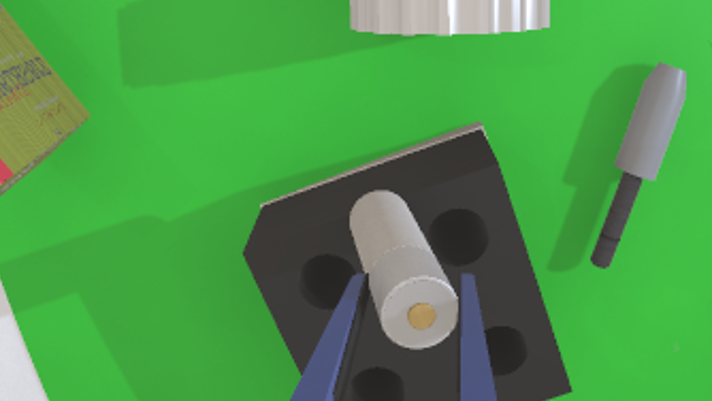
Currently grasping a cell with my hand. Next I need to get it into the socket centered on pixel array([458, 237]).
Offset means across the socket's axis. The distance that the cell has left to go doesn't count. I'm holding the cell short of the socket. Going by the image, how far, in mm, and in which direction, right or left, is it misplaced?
17.9 mm, left

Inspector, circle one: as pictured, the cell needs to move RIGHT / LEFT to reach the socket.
Right

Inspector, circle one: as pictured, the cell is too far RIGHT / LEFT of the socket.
Left

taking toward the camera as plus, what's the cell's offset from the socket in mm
+7.5 mm

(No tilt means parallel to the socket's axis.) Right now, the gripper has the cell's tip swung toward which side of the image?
Left

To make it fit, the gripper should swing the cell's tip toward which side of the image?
Right
